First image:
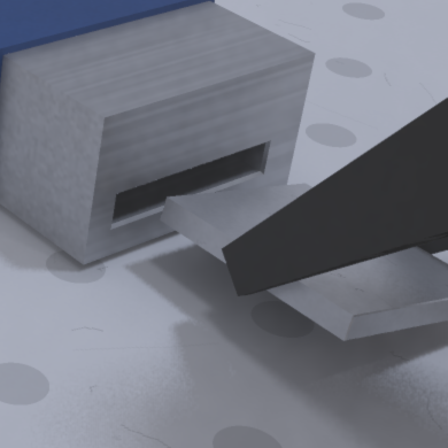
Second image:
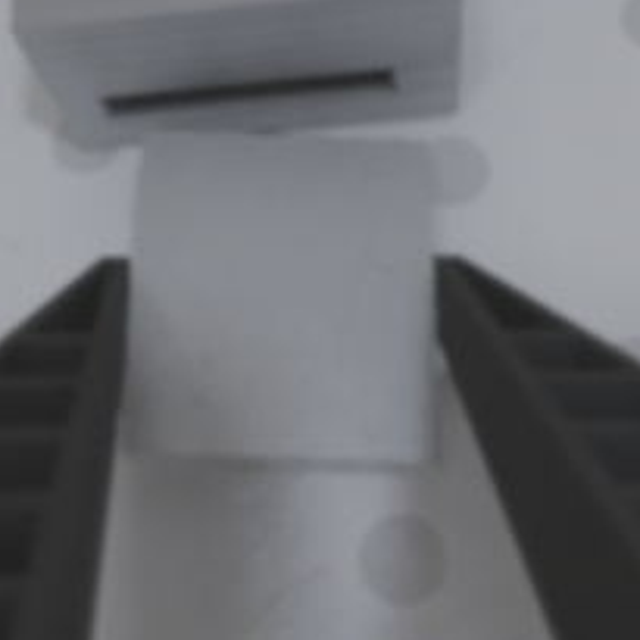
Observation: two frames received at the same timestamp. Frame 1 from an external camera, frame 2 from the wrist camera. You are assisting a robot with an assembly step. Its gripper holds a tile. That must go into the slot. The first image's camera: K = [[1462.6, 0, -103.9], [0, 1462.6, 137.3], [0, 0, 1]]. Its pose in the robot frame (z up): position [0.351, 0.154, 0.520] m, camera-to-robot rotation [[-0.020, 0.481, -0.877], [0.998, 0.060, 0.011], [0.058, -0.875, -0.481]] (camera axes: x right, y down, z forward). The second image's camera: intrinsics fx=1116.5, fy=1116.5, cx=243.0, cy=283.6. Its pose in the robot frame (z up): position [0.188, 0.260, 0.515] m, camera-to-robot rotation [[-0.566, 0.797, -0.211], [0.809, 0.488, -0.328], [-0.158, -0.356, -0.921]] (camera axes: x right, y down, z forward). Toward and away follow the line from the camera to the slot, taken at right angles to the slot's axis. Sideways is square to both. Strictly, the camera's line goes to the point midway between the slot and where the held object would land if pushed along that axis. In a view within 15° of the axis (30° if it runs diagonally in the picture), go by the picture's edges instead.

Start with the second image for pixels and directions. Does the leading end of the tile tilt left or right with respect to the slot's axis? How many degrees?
2.7 degrees right
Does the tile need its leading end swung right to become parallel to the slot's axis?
No
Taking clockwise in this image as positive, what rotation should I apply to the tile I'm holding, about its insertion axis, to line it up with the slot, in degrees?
-10.7°
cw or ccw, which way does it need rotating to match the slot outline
ccw
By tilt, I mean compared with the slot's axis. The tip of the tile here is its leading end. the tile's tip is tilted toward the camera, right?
no
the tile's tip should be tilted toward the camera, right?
yes
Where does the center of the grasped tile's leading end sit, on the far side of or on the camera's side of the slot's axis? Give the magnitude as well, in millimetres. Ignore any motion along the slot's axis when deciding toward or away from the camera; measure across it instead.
0.9 mm to the far side
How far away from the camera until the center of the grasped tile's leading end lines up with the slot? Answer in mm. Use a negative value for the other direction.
-0.9
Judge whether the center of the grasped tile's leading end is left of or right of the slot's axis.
Right
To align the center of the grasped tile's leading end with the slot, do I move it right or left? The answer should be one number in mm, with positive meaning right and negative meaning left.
-4.2
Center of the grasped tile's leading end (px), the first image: [234, 200]
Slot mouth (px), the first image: [193, 183]
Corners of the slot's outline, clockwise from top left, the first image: [118, 195], [268, 143], [262, 172], [113, 225]
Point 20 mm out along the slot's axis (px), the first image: [285, 241]
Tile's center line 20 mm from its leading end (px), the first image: [327, 256]
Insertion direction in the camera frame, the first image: [-0.57, -0.42, 0.70]
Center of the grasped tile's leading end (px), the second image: [284, 142]
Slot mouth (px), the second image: [247, 97]
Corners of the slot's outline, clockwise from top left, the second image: [100, 99], [393, 70], [395, 95], [112, 122]
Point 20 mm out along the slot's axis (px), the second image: [251, 253]
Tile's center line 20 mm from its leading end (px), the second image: [282, 300]
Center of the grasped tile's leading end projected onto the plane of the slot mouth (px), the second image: [283, 100]
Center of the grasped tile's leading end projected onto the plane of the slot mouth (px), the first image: [209, 184]
